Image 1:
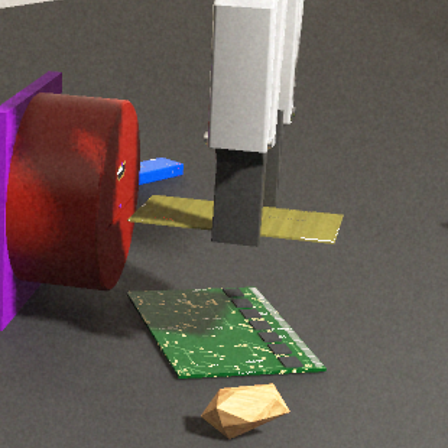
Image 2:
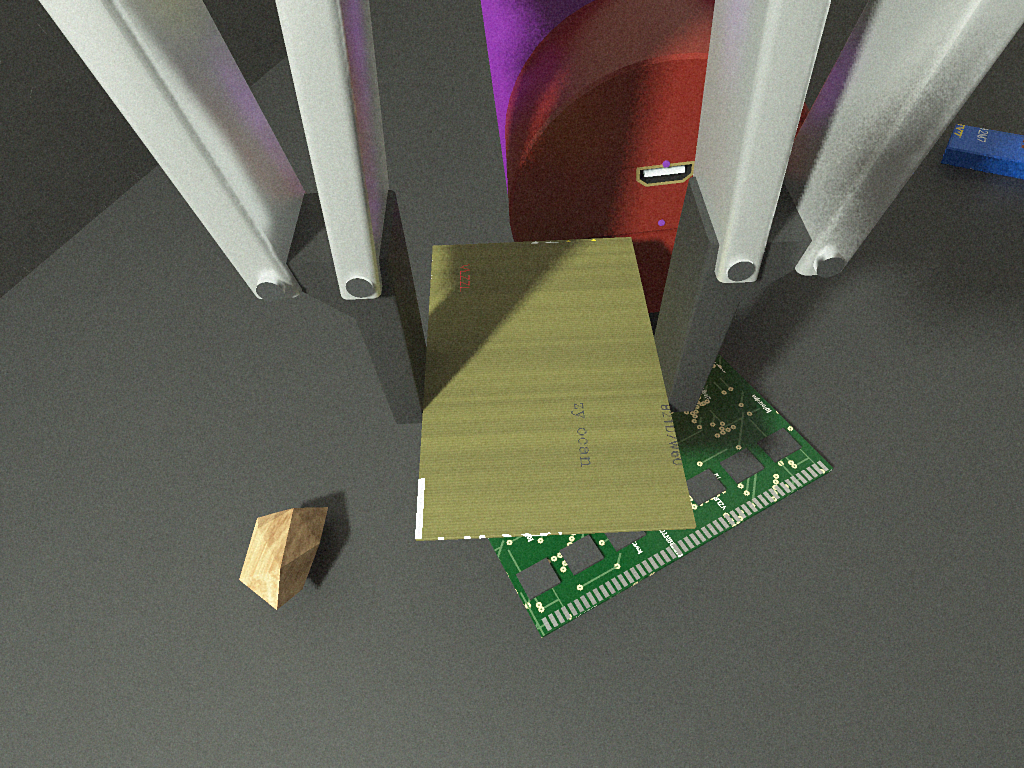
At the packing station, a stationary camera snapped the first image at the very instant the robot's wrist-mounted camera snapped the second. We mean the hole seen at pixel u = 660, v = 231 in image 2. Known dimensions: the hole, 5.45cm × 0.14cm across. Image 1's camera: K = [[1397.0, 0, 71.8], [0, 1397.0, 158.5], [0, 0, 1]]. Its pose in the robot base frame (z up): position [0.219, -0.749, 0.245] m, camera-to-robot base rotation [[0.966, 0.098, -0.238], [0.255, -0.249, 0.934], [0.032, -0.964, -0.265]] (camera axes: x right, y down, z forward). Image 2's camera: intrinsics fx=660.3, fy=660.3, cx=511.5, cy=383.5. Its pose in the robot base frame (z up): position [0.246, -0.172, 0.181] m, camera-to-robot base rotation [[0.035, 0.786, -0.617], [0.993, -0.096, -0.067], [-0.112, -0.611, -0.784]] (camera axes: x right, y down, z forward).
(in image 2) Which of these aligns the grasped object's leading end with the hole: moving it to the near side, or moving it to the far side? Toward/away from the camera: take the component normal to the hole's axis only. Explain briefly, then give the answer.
Image 2: tip at [531, 242], hole at [660, 231]
Image 1: tip at [140, 207], hole at [119, 213]
Let g be the gap along the axis, d the offset away from image 2's camera, and s the offset to the right in image 2
s ≈ -36.4 mm
In image 2 it looks -7.7 mm out along the axis: 0.66 g + 0.75 d + 0.1 s = -7.7
In image 1 it looks 8.9 mm out along the axis: 0.98 g + 0.09 d + 0.18 s = 8.9
Solving: g = 17.7 mm, d = -21.0 mm
Answer: Far side

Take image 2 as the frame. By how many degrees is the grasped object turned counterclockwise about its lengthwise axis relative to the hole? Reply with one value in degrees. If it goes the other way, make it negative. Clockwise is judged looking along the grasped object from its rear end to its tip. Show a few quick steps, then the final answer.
Across its tip, its midline runs from [438, 246] to [625, 238]
Matched to the hole, that would run from [439, 252] to [626, 231]
So it's rolled about 5° clockwise
Answer: -5
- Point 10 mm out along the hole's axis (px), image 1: [140, 215]
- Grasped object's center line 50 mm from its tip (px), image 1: [254, 219]
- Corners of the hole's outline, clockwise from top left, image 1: [131, 196], [131, 199], [106, 231], [106, 228]
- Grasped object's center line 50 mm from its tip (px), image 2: [543, 386]
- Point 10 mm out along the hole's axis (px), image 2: [666, 253]
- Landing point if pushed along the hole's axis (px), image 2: [528, 202]
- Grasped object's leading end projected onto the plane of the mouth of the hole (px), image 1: [101, 203]

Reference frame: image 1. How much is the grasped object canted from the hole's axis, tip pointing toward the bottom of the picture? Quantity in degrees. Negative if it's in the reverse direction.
0
